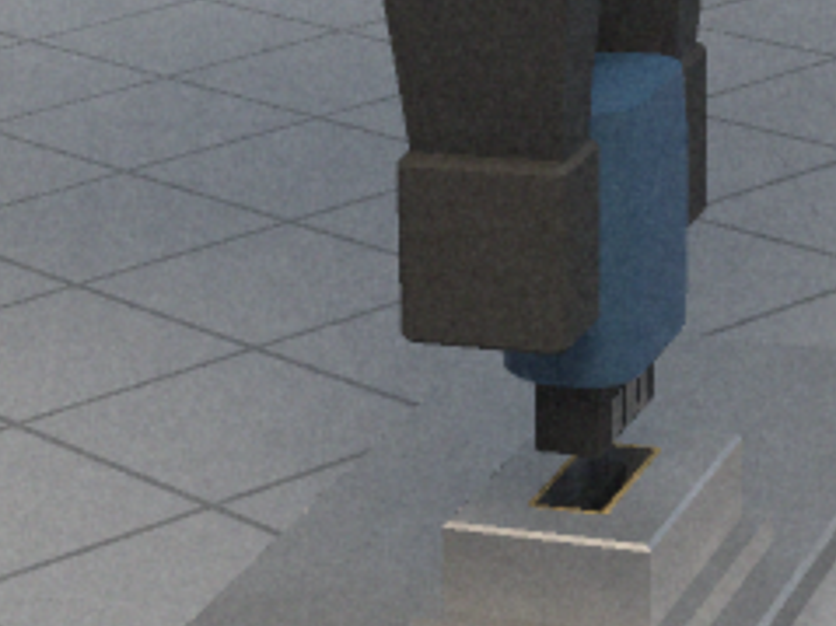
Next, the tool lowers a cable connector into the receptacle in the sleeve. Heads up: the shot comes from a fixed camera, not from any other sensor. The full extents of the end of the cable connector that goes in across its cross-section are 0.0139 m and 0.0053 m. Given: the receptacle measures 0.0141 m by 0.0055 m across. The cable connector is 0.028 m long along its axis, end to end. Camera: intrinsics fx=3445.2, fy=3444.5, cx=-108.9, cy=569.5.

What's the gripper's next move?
It's lined up and straight, so guide it straight in.

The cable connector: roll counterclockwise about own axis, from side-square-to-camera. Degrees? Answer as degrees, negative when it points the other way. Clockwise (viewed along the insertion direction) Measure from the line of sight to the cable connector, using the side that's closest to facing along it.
-18
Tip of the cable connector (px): [595, 425]
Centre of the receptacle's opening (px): [595, 476]
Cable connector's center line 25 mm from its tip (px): [595, 119]
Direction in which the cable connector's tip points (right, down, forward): [0.08, 0.92, 0.39]
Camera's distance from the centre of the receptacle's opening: 28.0 cm
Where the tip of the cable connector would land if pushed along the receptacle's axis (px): [595, 476]
